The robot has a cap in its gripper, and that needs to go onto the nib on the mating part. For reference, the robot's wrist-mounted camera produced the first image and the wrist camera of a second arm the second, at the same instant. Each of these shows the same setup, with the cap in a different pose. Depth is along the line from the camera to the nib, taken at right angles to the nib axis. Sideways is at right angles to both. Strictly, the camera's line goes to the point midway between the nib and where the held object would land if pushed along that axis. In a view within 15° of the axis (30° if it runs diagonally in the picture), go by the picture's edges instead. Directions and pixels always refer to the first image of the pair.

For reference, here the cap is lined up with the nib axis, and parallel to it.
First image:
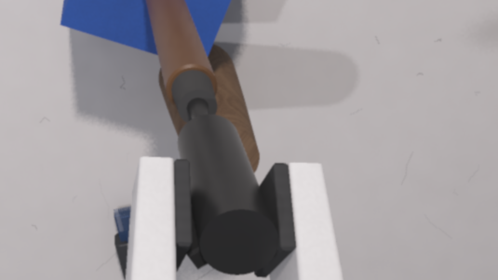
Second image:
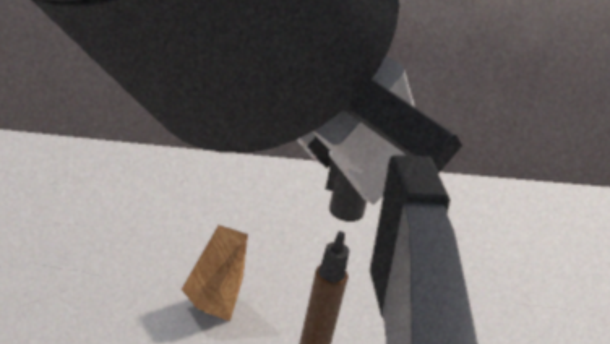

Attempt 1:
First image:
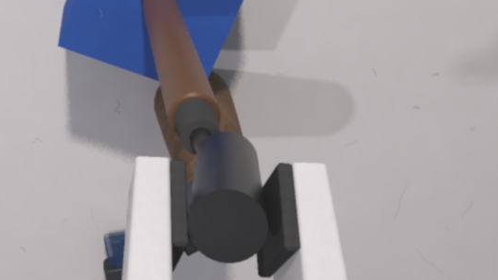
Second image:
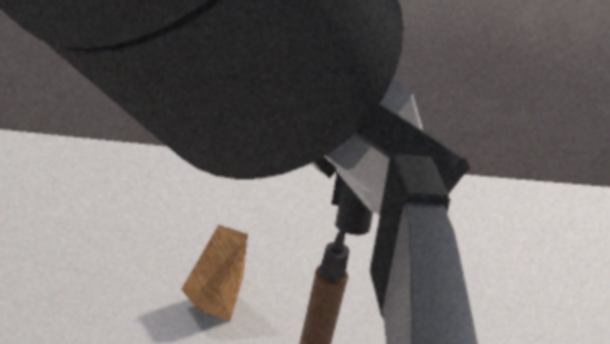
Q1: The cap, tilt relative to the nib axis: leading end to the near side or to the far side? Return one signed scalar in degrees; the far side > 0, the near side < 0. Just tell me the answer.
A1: 12.1
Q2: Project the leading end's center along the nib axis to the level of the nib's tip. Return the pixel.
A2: (222, 150)
